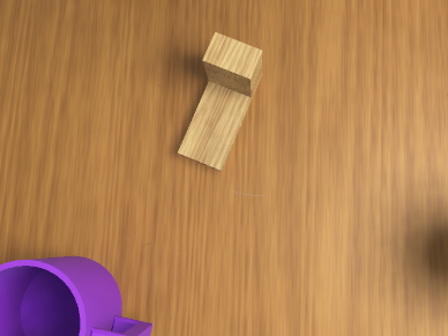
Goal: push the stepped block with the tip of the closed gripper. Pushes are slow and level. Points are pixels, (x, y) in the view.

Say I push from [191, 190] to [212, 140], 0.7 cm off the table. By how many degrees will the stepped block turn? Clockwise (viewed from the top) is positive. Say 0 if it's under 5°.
0
